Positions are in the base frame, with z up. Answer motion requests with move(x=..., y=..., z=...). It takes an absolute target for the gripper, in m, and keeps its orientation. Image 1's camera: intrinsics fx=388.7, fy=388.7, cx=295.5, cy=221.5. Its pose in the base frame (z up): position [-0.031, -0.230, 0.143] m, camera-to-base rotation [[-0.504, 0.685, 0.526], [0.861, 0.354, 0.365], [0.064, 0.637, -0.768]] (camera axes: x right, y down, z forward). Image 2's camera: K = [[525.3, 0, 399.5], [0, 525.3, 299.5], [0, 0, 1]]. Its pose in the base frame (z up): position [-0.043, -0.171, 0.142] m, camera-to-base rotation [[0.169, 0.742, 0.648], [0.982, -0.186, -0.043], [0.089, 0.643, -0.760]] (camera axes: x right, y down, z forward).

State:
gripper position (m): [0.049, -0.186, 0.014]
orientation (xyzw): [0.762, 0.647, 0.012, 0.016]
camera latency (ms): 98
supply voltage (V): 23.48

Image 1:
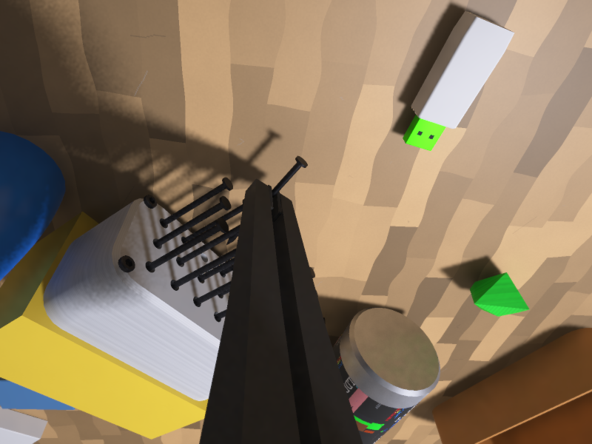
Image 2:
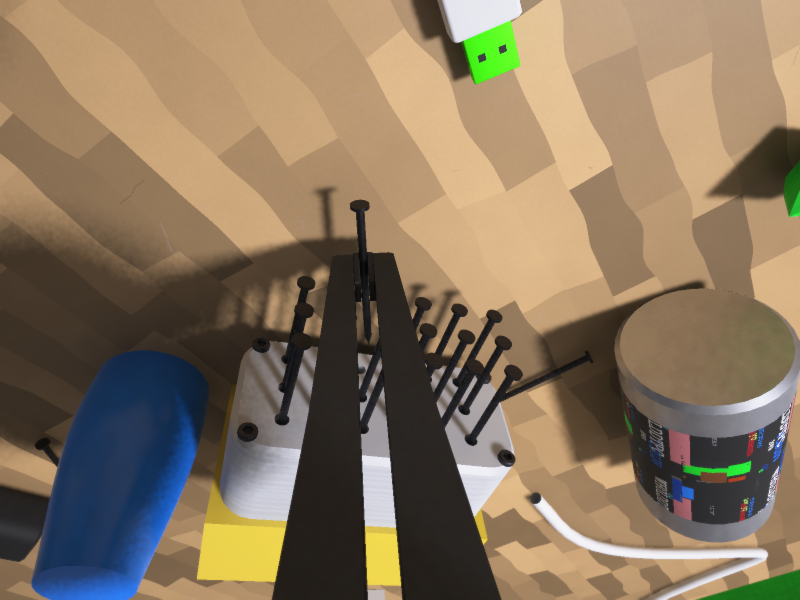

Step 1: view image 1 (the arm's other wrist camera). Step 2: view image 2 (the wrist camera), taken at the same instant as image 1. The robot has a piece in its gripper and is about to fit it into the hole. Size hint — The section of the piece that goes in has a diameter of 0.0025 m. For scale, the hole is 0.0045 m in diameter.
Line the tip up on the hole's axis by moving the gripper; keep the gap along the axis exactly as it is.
move(x=0.049, y=-0.186, z=0.014)
